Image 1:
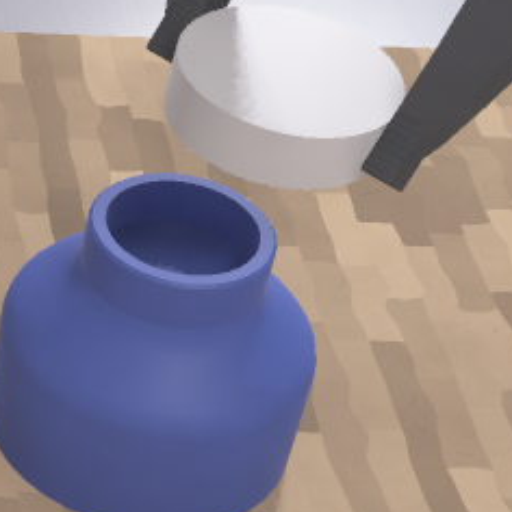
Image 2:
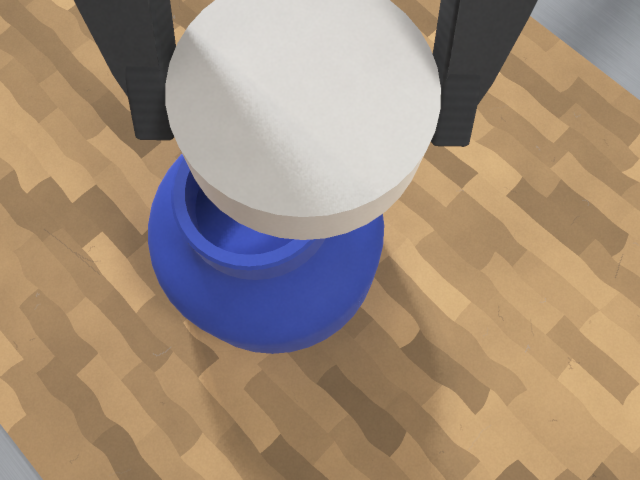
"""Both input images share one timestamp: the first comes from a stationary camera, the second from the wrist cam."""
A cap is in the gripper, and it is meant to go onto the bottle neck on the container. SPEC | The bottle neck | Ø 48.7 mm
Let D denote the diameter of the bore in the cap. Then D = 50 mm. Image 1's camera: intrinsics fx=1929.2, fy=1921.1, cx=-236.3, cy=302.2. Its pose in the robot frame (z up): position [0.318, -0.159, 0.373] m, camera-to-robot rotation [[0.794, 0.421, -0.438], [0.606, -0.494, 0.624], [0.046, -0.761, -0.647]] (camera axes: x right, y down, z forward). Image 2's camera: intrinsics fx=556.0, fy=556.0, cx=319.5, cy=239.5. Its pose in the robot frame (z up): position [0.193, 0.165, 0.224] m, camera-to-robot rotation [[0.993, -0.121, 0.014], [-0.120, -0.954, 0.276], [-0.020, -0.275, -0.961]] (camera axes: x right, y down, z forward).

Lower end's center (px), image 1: (273, 120)
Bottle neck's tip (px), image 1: (182, 226)
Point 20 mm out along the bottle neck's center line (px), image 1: (197, 164)
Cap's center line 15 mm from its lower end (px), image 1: (289, 69)
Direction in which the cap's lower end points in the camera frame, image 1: [-0.08, 0.74, 0.67]
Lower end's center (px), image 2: (304, 123)
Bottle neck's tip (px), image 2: (252, 189)
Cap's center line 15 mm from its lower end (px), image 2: (304, 87)
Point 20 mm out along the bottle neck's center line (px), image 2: (241, 161)
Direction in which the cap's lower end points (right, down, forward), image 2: [-0.03, 0.28, 0.96]
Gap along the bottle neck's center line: 43.3 mm
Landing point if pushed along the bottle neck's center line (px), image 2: (311, 193)
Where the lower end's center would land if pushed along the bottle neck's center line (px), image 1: (236, 260)
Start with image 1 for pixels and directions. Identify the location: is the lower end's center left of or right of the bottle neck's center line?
Right
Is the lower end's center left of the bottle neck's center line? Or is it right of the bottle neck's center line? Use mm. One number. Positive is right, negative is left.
15.0
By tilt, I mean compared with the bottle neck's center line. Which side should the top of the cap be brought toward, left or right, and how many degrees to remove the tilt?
Left, 2°
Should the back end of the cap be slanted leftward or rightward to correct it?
It should be slanted leftward.
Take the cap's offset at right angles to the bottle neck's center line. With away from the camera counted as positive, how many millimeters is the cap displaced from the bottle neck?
-9.0 mm
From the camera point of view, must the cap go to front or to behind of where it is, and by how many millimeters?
To behind, 9.0 mm
